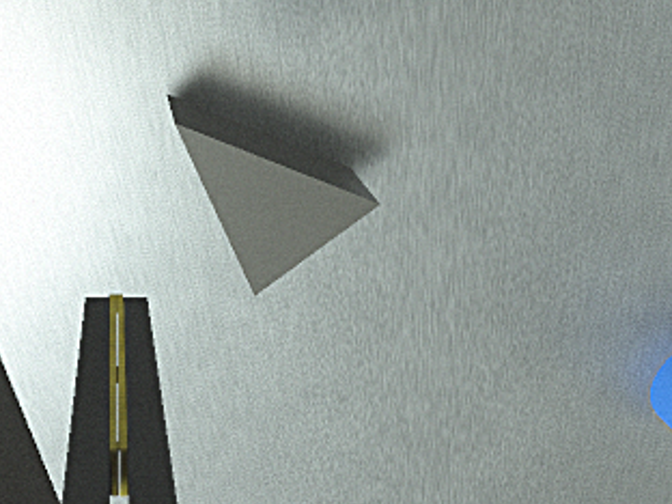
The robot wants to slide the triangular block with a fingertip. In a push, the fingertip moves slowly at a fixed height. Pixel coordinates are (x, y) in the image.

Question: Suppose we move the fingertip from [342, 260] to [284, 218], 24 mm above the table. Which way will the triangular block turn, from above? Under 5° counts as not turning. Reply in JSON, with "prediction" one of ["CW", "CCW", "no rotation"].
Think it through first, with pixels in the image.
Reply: In the image, it goes mostly left.
The center of mass is at [261, 192]. Projected to the push's height, it's at [266, 201].
The push's line passes through the center of mass.
Pushing left, through the center of mass, slides it with almost no turn.
Answer: {"prediction": "no rotation"}
